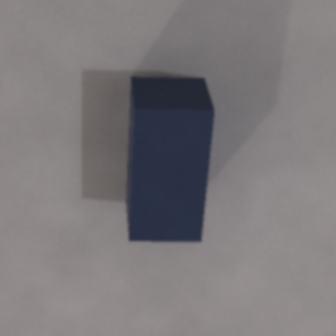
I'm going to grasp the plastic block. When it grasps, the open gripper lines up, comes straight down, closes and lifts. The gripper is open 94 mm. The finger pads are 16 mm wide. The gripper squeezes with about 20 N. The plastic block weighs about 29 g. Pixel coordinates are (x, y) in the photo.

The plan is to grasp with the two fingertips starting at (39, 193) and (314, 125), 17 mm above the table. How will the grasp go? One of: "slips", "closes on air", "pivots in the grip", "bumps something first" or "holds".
holds
